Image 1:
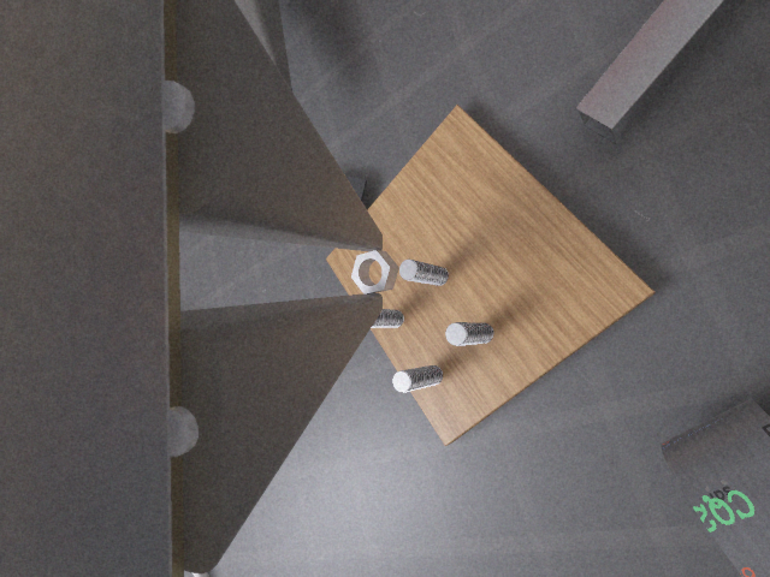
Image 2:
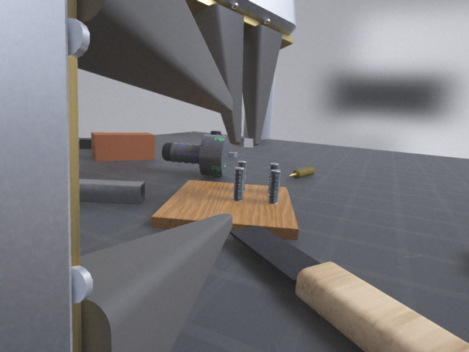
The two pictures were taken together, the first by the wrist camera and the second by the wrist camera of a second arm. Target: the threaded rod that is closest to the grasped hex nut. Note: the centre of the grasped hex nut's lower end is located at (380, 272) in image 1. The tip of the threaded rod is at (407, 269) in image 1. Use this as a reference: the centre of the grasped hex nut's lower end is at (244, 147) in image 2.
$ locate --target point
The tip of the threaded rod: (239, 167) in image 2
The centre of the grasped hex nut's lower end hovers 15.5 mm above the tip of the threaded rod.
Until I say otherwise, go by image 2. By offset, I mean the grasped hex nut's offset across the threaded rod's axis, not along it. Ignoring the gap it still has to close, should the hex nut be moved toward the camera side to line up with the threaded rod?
Yes

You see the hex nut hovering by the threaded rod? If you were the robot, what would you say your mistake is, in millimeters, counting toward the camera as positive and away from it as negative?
-1.1 mm

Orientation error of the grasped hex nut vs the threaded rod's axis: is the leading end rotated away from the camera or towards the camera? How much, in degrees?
8.6 degrees towards

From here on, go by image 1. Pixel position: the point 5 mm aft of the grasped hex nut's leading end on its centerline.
(372, 272)

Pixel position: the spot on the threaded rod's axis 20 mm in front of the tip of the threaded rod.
(375, 263)

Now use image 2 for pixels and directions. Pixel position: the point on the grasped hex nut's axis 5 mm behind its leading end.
(244, 141)

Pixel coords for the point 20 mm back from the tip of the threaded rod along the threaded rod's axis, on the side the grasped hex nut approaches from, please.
(241, 141)

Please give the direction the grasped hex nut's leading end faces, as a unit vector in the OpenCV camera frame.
[-0.05, 1.00, 0.07]

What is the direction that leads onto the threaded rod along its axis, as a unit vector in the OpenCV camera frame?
[-0.05, 0.97, 0.22]

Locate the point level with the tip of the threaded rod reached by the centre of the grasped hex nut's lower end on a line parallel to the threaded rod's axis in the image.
(242, 167)

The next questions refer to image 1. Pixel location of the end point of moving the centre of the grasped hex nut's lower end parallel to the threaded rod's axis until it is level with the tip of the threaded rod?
(405, 276)
